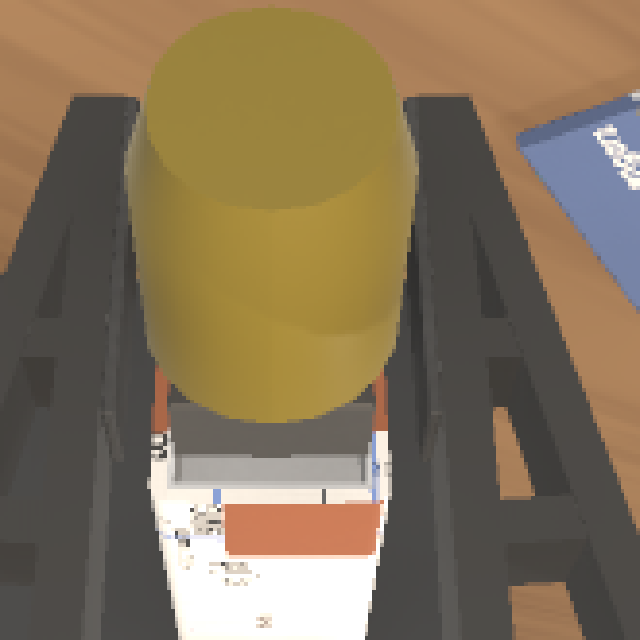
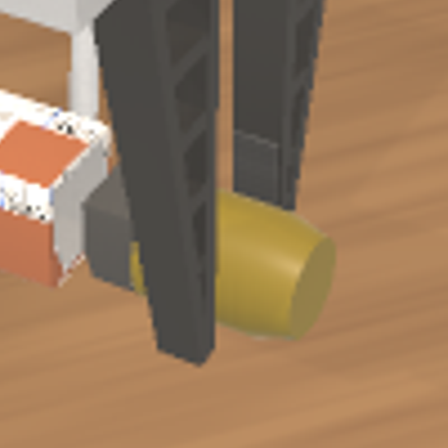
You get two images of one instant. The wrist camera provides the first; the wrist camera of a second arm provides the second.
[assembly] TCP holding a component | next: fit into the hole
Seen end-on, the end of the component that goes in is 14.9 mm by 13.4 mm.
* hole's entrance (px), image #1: [270, 393]
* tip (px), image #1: [271, 367]
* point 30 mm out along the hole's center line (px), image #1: [267, 167]
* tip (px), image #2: [107, 217]
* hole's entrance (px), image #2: [80, 207]
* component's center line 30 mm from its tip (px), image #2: [299, 284]
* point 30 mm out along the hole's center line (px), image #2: [271, 273]
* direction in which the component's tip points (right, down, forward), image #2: [-0.85, -0.33, 0.41]
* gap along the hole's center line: 4.3 mm
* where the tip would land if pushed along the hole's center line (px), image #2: [80, 208]
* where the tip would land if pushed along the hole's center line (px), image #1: [271, 393]
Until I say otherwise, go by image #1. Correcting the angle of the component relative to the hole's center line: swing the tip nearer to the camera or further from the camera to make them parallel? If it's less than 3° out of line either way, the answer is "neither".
neither
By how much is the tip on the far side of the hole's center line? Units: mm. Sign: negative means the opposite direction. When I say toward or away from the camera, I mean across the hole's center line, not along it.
0.0
